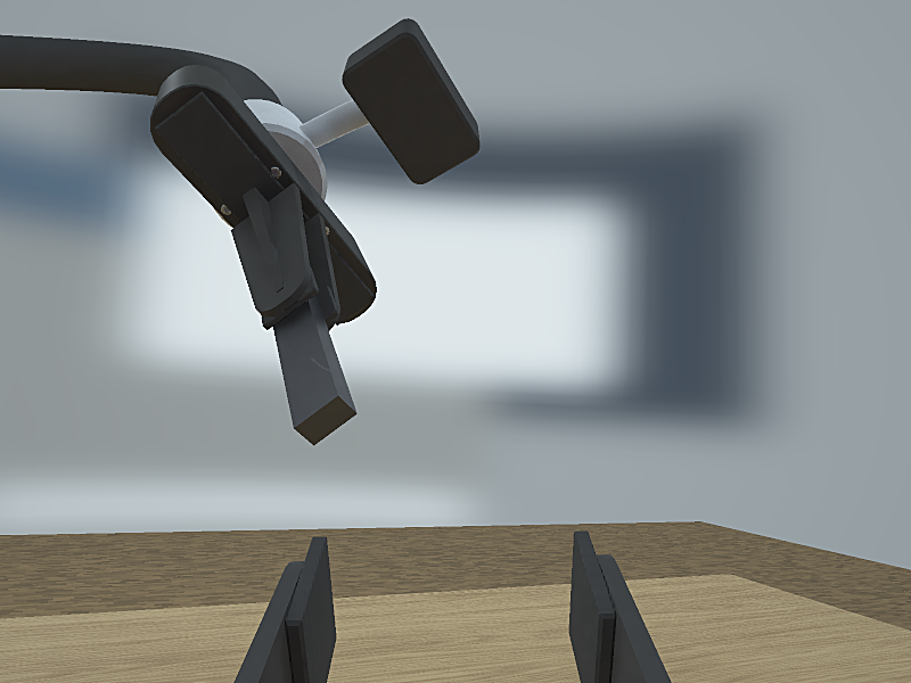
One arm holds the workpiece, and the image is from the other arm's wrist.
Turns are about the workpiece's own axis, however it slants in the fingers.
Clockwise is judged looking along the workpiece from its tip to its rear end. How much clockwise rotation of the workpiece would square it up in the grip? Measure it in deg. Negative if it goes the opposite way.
0
